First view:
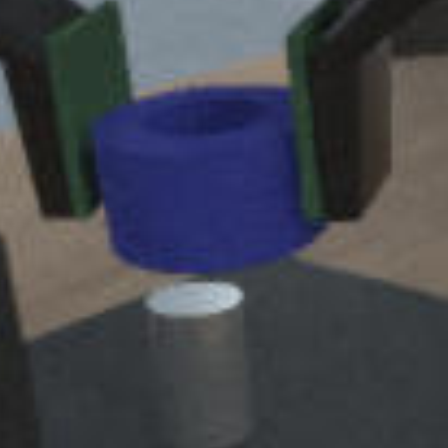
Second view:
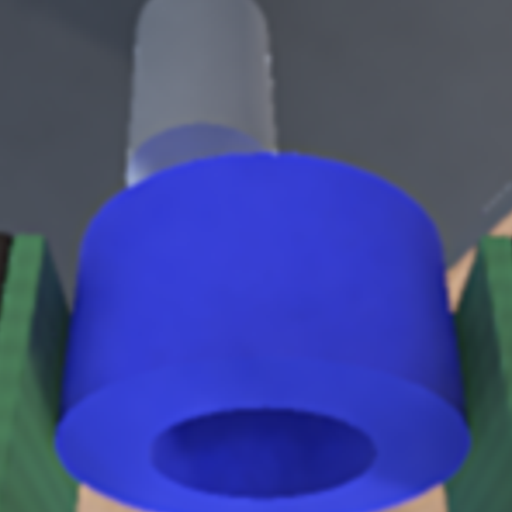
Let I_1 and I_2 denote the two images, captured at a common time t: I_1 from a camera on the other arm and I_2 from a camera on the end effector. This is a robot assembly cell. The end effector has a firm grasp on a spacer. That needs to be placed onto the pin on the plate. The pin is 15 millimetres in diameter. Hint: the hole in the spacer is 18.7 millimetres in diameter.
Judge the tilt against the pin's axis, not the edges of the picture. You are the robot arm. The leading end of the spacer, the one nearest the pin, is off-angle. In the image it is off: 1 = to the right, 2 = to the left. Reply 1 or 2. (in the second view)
1
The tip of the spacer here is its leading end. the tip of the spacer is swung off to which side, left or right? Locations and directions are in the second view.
right
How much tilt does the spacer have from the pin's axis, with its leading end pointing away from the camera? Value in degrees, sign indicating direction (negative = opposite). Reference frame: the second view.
-4
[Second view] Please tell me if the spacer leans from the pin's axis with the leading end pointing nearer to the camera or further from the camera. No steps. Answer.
nearer
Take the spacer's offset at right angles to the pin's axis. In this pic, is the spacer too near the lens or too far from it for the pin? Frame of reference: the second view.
Too far
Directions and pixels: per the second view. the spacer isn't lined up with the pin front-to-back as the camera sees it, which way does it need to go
forward, toward the camera
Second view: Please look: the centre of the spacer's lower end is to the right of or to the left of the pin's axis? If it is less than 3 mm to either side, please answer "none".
right
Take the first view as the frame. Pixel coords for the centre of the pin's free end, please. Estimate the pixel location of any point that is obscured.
[194, 298]
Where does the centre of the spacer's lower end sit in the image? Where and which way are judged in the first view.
[220, 231]
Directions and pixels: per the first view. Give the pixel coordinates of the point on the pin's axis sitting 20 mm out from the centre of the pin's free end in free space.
[184, 176]
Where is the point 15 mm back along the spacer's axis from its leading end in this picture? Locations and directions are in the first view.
[207, 138]
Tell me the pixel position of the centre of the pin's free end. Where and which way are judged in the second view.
[202, 181]
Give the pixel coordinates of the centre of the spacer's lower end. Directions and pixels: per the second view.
[261, 275]
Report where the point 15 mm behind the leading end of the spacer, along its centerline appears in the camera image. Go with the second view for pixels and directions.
[262, 421]
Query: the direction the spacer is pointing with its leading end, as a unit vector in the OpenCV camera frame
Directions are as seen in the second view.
[0.00, -0.85, 0.53]
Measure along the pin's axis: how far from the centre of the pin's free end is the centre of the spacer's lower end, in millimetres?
11.7 mm
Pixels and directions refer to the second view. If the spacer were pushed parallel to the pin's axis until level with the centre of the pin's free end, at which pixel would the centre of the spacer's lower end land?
[256, 185]
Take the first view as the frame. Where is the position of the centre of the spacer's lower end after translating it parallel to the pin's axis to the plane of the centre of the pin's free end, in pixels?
[225, 302]
